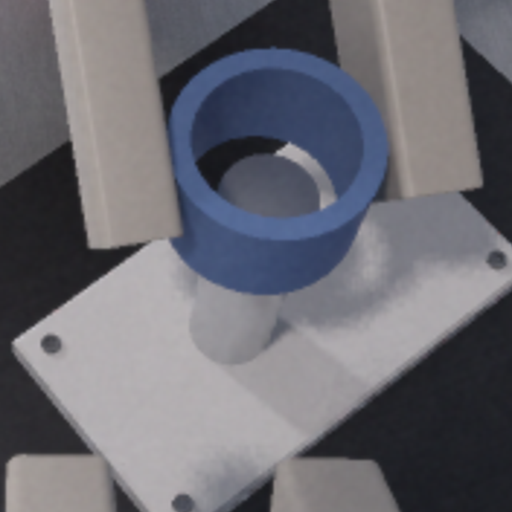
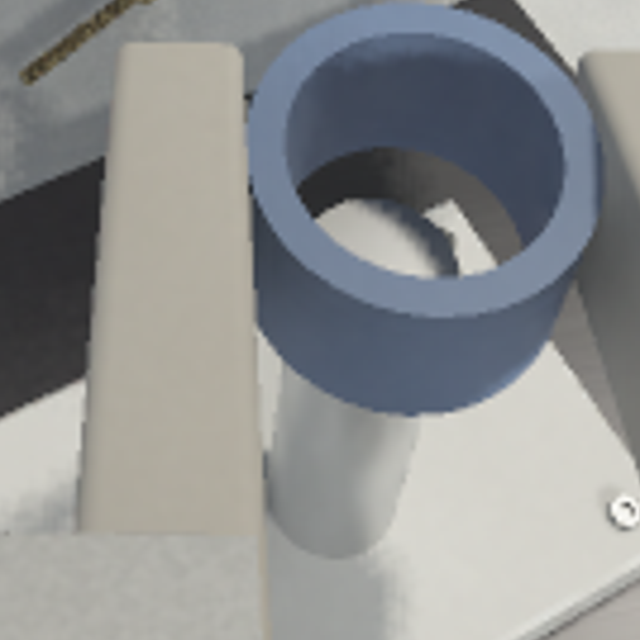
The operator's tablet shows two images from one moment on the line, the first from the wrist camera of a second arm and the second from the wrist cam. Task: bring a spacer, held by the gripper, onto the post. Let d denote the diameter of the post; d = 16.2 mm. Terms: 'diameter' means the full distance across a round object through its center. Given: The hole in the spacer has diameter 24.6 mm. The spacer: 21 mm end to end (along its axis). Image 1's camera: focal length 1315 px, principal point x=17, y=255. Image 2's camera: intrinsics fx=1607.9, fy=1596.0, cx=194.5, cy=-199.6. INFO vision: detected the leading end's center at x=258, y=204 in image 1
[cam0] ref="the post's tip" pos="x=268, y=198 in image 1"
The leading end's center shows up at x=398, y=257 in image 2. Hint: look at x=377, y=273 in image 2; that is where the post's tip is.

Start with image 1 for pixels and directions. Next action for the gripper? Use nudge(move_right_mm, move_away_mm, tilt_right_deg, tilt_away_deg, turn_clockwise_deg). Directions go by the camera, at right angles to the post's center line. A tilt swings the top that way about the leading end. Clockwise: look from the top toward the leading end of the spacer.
nudge(1.3, 1.9, 0, 0, 0)
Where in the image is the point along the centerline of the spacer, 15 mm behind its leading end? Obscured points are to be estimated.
x=271, y=159
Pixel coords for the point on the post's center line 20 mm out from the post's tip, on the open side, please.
x=287, y=138
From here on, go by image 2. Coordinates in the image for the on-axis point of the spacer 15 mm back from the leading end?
x=416, y=180
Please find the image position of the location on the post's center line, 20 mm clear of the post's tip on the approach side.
x=399, y=168
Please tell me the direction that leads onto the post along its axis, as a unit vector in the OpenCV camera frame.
[-0.01, 0.68, 0.73]
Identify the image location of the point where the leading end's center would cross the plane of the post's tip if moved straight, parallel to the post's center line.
x=397, y=262
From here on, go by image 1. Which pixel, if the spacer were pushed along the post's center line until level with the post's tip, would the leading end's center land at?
x=257, y=206
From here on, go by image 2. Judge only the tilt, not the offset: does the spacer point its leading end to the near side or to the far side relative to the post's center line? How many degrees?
0 deg
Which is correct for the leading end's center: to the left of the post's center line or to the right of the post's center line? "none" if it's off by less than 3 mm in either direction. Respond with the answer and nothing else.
none
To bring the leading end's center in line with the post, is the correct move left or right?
left
